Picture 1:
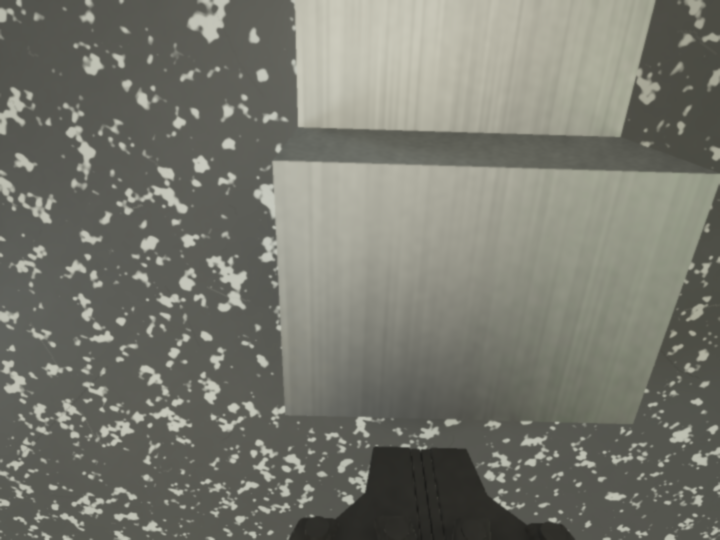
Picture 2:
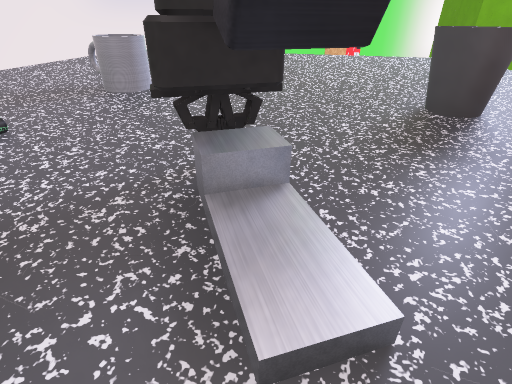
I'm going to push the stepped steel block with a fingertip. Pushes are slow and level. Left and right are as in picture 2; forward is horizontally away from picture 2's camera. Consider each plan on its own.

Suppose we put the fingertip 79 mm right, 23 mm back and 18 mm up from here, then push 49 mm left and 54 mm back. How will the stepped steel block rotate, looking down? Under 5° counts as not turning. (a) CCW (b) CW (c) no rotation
a

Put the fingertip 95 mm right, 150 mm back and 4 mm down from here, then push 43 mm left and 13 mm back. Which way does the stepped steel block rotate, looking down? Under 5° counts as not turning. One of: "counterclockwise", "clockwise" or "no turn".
clockwise

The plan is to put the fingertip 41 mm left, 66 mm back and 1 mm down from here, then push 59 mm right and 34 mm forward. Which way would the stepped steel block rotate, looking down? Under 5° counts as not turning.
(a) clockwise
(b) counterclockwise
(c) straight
a

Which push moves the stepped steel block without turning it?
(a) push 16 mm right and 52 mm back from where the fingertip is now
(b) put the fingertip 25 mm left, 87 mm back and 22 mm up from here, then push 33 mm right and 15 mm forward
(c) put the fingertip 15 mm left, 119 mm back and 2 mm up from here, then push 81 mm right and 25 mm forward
(a)

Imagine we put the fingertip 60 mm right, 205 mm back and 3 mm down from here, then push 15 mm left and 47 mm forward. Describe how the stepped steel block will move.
It slides along with almost no turn.

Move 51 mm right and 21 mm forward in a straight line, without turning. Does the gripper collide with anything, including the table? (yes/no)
no
